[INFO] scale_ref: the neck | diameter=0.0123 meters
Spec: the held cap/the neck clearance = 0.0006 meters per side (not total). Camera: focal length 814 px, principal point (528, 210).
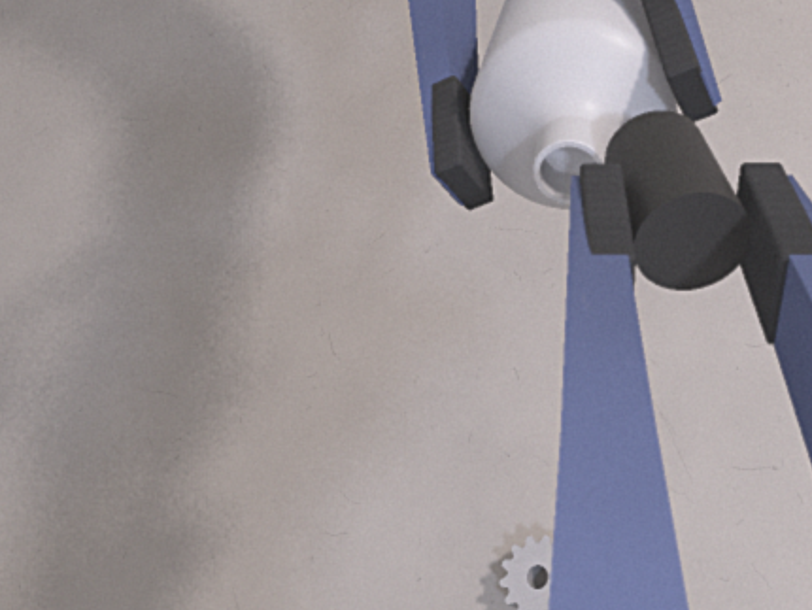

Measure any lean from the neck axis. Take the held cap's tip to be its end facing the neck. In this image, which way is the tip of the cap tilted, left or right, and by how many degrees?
Left, 9 degrees
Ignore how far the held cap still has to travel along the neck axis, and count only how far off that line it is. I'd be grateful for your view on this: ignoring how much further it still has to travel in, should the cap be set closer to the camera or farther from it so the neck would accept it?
farther
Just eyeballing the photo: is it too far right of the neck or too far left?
It's too far right.
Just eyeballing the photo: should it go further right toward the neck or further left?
It should go further left.
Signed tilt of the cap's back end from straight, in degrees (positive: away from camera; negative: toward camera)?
+4°
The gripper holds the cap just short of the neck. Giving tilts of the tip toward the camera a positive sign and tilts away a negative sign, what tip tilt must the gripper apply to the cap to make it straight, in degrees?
-4°
